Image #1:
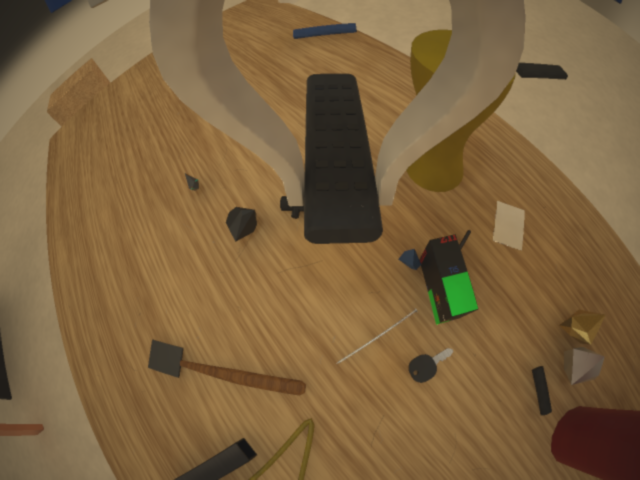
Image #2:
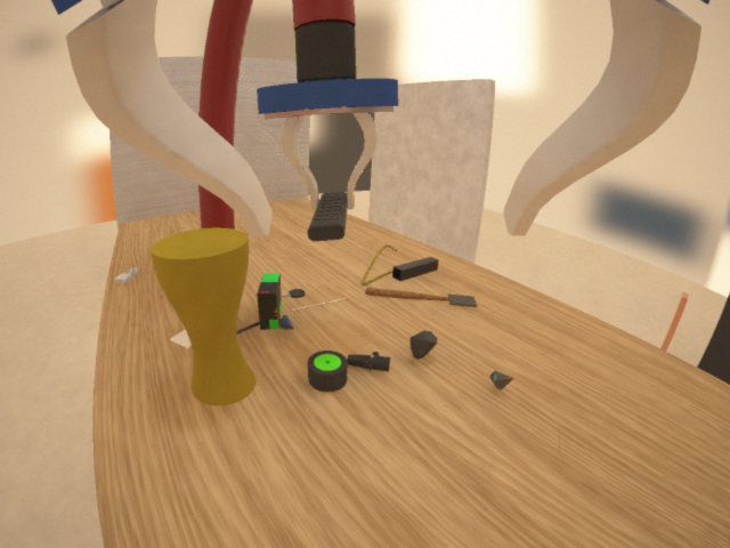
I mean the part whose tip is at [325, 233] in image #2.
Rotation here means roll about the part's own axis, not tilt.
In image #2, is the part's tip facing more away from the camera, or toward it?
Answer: Toward
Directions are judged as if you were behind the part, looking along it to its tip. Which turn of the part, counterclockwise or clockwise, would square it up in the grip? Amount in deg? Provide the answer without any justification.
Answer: Counterclockwise, 2°
